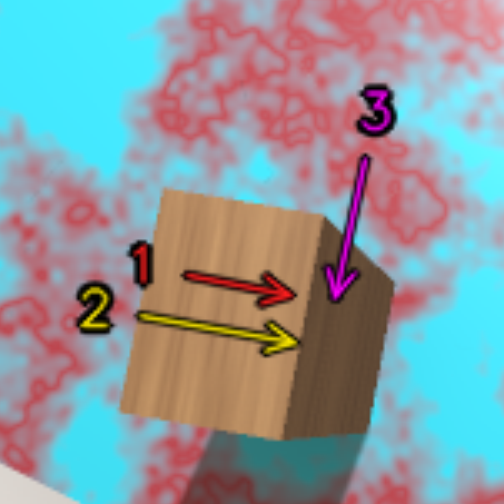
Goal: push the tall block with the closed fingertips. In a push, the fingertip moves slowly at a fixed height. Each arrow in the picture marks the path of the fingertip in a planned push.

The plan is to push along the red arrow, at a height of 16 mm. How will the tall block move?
It slides, and turns clockwise by about 20° (seen from above).
